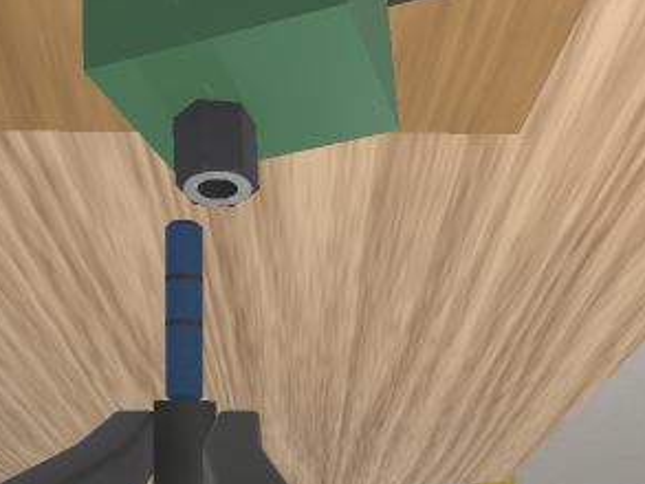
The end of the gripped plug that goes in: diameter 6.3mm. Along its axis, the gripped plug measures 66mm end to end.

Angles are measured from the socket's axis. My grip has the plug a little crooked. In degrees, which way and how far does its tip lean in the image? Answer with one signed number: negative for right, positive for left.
-2°
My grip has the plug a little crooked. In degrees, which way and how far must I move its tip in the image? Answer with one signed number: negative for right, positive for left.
2°
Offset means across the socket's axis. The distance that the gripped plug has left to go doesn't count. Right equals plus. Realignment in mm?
5.8 mm
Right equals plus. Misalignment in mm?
-5.8 mm
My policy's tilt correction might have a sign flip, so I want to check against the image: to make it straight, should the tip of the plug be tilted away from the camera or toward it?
The tip should be tilted away from the camera.
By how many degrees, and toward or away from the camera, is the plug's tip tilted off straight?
16 degrees, toward the camera.
